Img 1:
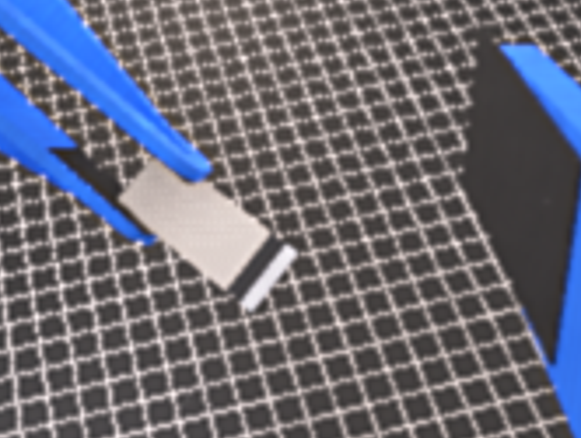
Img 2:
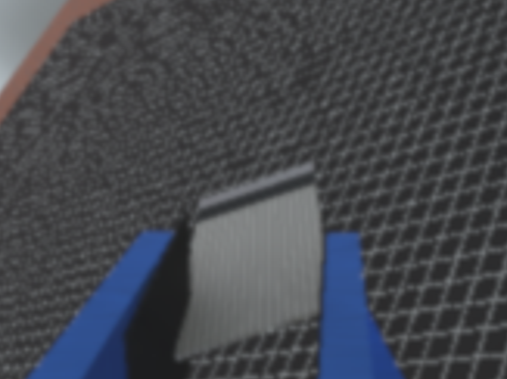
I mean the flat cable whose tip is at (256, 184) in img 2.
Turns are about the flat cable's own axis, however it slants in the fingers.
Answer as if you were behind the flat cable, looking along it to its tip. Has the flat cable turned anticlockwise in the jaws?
yes
